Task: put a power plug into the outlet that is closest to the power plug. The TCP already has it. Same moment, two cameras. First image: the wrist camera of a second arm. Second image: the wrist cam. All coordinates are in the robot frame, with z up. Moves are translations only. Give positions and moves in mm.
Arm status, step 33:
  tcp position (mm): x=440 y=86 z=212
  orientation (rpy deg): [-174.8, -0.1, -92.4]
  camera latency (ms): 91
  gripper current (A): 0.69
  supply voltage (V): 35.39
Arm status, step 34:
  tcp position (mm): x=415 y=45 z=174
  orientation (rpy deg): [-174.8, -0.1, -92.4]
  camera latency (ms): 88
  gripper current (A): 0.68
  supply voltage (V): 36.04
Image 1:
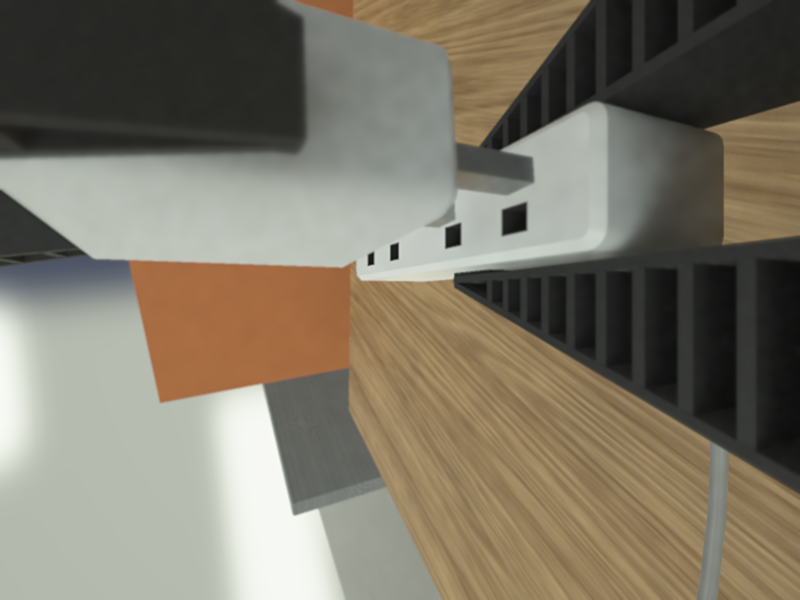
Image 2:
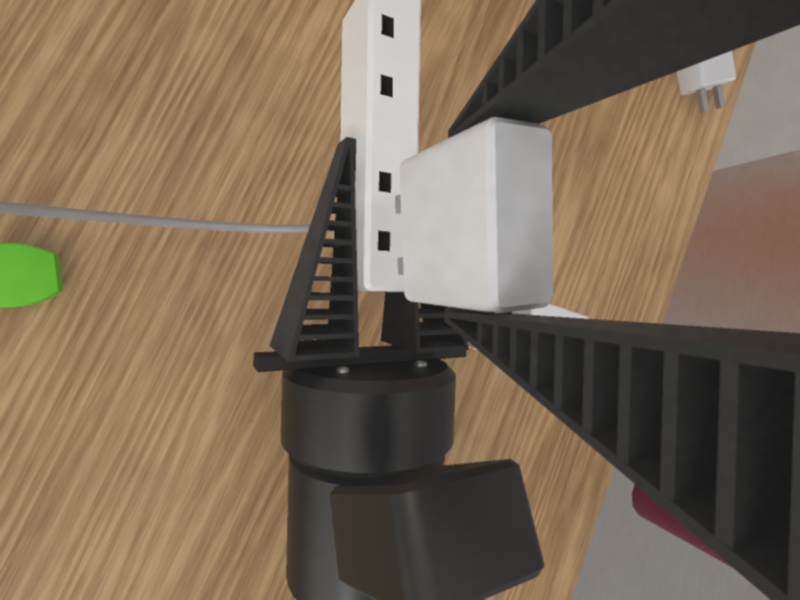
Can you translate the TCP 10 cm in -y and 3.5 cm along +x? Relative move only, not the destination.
x=35 y=-100 z=0
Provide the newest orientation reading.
[-174.8, -0.1, -92.4]
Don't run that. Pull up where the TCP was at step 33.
x=440 y=86 z=212
